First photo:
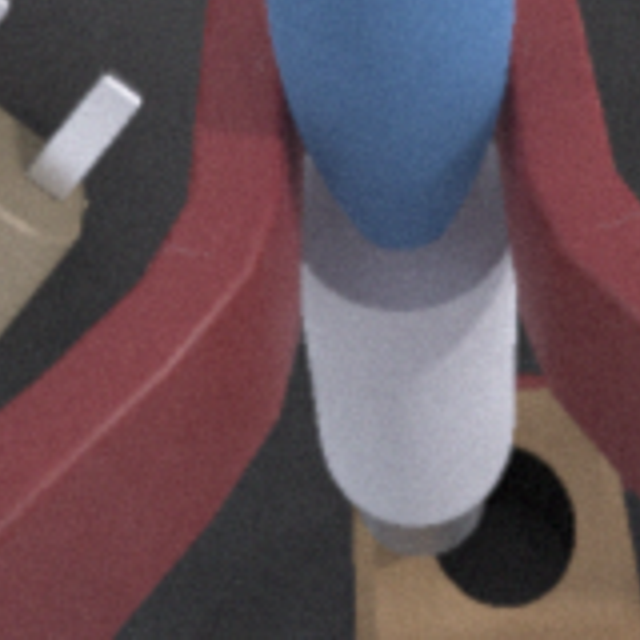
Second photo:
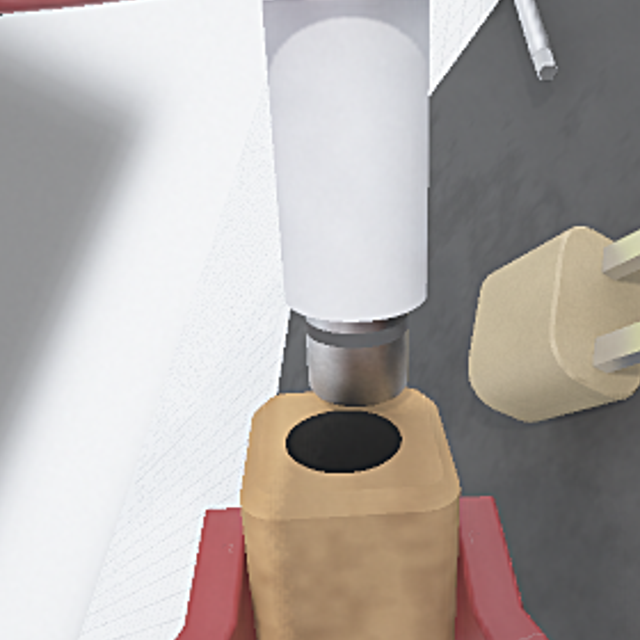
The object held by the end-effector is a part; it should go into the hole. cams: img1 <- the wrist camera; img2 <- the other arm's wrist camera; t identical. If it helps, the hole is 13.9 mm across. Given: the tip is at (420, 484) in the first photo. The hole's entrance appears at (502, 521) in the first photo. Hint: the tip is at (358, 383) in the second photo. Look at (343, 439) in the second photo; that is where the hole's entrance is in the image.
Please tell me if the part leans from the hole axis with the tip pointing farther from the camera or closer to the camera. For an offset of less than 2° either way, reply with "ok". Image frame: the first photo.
ok
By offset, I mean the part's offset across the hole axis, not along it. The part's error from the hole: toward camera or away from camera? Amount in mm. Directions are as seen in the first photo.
Away from camera, 2 mm.
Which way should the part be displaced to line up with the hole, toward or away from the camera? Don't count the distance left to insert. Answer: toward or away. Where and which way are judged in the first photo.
toward
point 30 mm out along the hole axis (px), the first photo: (504, 349)
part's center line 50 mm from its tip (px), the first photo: (399, 148)
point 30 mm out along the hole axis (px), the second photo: (332, 187)
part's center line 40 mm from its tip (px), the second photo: (347, 39)
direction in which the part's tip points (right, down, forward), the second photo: [0.02, 0.91, 0.42]
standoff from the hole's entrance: 3 mm
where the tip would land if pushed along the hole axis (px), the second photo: (359, 407)
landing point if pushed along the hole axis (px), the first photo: (421, 501)
